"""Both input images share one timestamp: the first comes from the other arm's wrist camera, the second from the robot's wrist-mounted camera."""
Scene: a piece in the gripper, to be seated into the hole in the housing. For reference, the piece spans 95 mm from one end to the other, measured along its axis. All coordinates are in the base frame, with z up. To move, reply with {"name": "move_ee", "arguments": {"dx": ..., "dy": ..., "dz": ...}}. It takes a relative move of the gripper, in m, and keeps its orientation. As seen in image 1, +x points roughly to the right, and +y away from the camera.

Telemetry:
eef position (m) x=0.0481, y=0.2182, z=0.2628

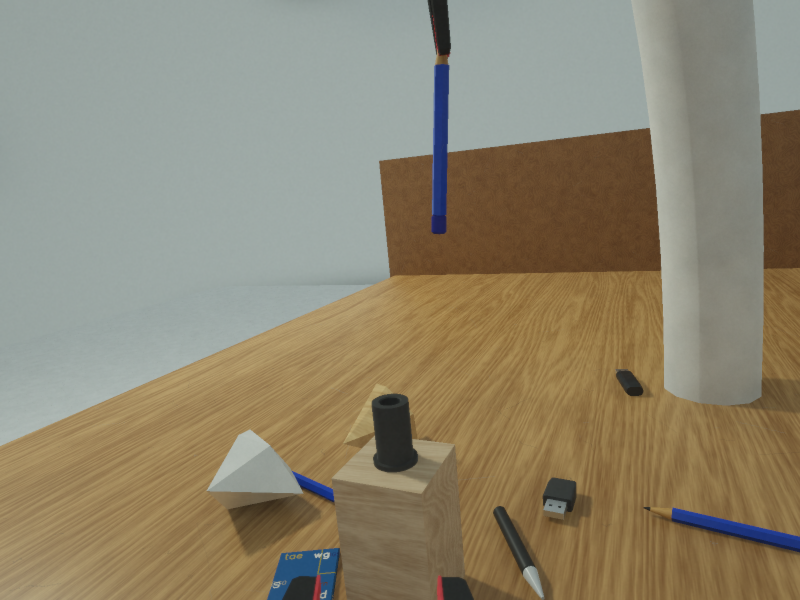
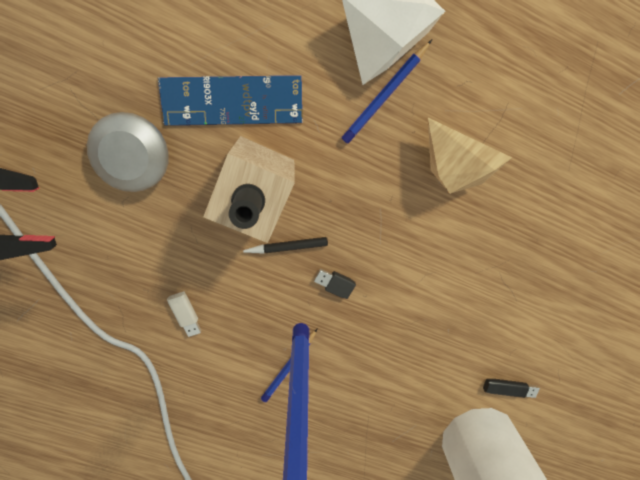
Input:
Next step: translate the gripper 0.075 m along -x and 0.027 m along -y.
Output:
{"name": "move_ee", "arguments": {"dx": -0.0750, "dy": -0.0270, "dz": 0.0000}}
